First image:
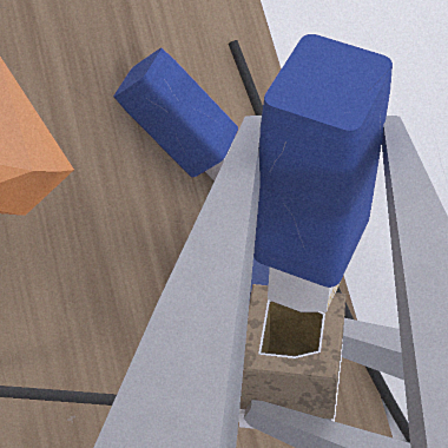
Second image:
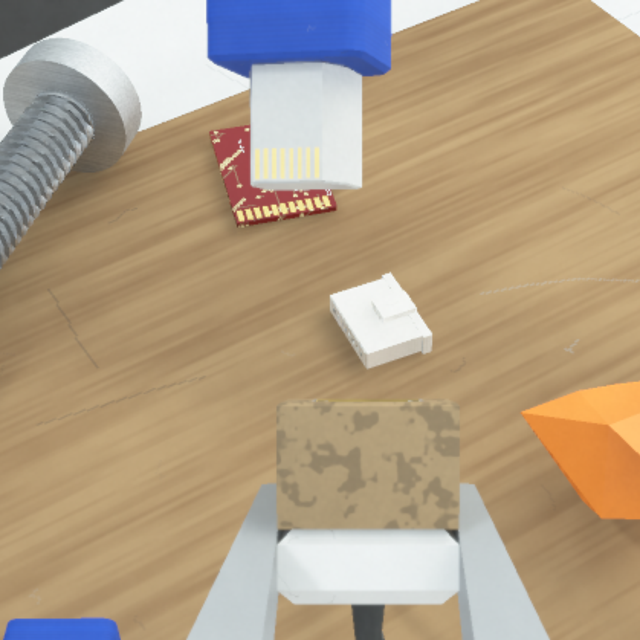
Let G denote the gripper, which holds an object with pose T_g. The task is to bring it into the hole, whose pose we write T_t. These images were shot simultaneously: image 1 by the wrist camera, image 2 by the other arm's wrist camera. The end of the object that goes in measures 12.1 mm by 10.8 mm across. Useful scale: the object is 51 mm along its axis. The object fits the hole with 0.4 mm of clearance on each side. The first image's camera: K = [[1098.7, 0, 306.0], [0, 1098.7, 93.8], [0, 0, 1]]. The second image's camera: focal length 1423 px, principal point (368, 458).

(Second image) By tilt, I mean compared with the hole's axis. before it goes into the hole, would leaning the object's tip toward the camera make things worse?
no
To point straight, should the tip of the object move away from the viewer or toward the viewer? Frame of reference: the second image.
toward
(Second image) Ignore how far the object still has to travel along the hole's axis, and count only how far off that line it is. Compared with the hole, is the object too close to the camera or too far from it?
Too close
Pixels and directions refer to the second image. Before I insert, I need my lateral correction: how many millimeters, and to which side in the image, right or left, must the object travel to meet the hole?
8.1 mm, right
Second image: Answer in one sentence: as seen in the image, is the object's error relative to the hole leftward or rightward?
Its error is leftward.
